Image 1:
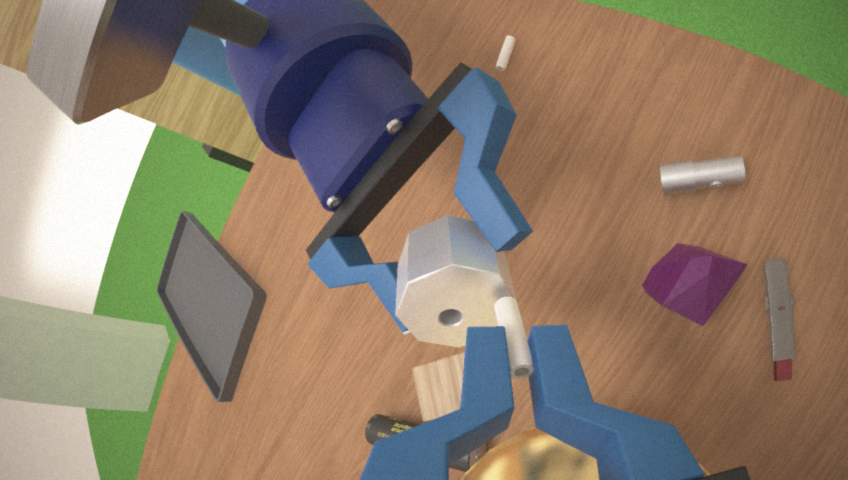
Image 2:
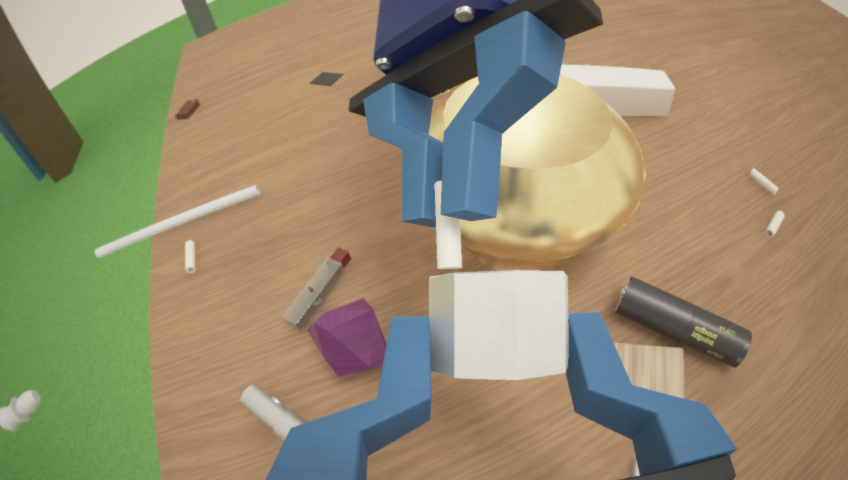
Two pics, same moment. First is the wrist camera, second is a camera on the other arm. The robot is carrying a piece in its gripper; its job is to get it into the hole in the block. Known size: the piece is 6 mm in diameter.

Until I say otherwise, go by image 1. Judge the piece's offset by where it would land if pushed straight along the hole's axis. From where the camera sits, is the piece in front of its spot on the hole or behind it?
in front

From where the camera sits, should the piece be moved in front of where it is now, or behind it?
behind
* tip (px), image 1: (505, 305)
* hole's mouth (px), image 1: (450, 318)
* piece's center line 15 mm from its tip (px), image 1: (516, 349)
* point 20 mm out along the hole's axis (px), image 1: (455, 378)
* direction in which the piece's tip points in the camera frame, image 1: [-0.02, -0.58, 0.81]
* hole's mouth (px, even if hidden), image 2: (512, 276)
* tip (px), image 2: (449, 267)
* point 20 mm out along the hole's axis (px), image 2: (510, 194)
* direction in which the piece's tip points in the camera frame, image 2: [0.03, 0.99, -0.17]
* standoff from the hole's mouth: 2.6 mm
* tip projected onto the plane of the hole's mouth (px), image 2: (449, 278)
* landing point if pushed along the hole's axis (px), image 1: (504, 297)

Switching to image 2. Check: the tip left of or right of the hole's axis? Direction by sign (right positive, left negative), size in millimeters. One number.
-15.4

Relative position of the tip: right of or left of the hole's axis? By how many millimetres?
left, 15.4 mm
